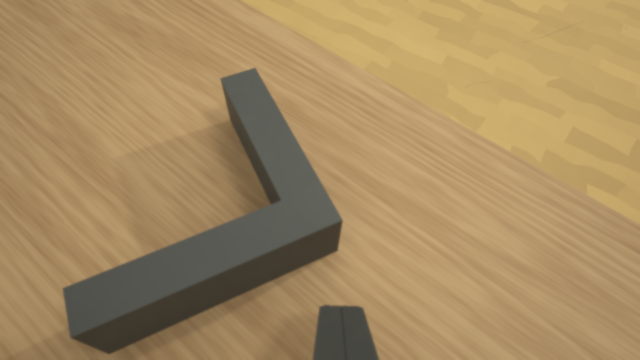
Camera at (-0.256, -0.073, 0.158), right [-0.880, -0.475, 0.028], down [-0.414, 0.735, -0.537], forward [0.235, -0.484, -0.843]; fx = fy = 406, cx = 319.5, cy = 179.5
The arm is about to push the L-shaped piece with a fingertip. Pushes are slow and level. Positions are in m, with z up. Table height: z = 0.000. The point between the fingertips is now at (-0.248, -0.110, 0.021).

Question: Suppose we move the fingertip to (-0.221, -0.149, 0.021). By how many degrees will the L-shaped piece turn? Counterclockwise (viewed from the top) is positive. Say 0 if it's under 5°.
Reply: 18

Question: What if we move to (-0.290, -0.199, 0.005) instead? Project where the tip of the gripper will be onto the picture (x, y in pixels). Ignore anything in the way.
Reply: (510, 190)
